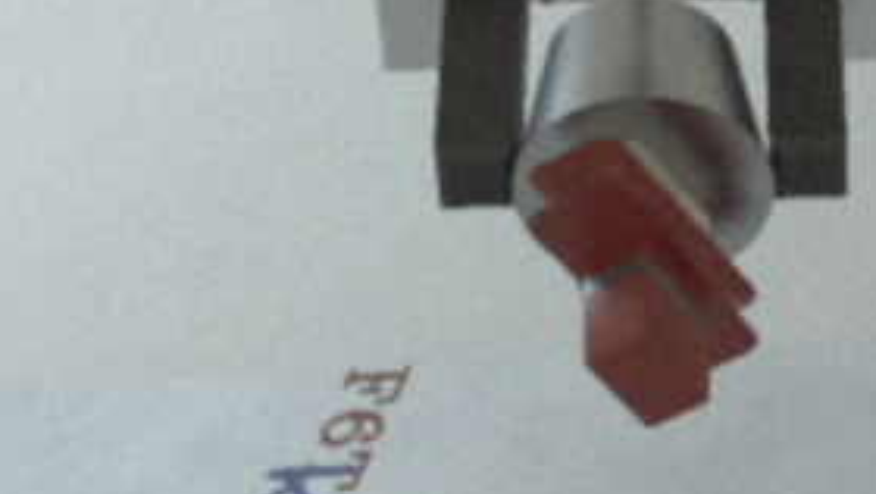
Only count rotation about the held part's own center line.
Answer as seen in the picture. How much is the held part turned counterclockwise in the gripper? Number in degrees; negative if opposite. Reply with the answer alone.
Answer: 30.3
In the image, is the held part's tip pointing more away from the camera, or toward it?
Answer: toward
